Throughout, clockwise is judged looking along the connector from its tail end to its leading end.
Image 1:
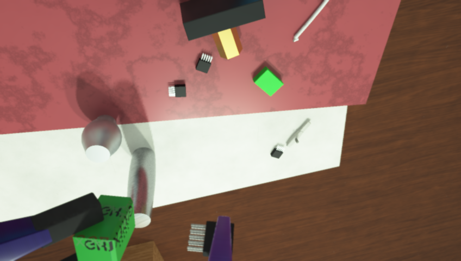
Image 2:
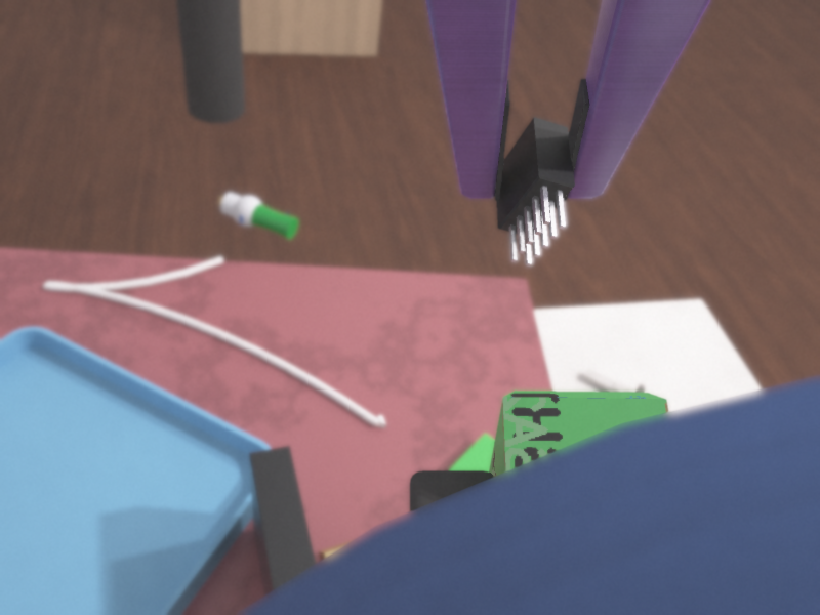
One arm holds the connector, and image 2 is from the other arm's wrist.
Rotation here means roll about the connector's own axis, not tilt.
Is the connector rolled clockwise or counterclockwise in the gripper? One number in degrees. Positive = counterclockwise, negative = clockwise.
22
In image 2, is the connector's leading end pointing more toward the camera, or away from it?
Toward
